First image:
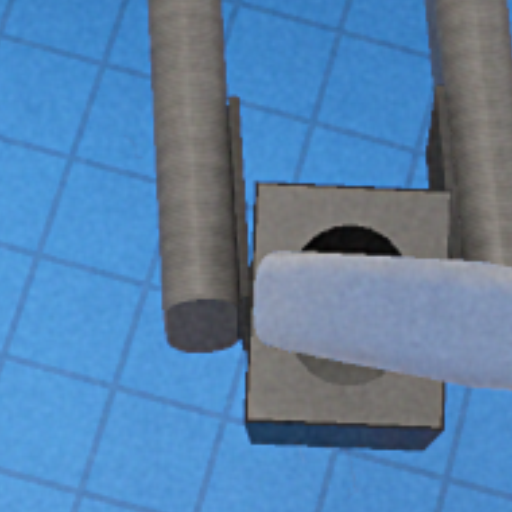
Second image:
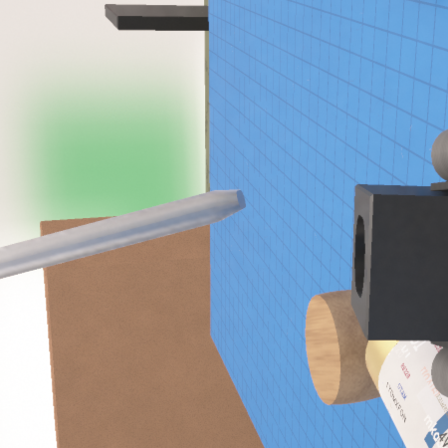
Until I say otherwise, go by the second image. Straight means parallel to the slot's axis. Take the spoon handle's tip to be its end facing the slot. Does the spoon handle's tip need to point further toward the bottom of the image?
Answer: Yes
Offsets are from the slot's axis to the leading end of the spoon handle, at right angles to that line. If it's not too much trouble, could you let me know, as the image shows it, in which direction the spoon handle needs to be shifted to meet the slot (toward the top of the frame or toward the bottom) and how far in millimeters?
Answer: Toward the bottom of the frame, 8.3 mm
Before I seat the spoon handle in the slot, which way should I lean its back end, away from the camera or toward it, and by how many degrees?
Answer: Toward the camera, by 10 degrees.
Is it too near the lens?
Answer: No
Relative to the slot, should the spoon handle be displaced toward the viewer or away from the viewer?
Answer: Toward the viewer
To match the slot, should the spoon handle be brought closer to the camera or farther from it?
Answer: Closer
